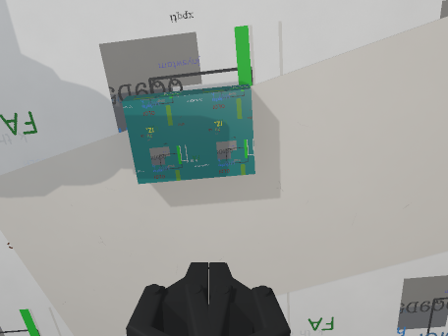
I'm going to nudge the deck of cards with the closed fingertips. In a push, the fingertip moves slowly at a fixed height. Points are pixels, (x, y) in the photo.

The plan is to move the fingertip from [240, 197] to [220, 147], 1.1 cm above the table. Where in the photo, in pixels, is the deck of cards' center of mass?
[191, 135]

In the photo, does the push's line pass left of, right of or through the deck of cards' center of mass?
Right of it

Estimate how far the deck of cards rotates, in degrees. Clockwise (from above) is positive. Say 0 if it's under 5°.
-15
